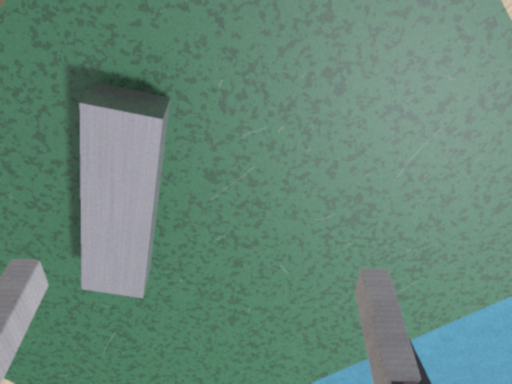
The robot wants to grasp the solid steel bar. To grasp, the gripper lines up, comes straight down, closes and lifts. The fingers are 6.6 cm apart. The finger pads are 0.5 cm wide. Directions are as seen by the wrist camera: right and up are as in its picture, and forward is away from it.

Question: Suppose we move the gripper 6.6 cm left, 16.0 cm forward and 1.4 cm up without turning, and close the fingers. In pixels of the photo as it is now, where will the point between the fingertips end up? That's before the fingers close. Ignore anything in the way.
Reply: (117, 198)

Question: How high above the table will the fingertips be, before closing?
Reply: 0.8 cm

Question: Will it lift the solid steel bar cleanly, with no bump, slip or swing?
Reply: Yes

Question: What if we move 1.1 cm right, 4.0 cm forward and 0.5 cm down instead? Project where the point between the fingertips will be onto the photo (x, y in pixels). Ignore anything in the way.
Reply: (253, 267)

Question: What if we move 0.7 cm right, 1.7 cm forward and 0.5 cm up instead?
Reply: (236, 245)
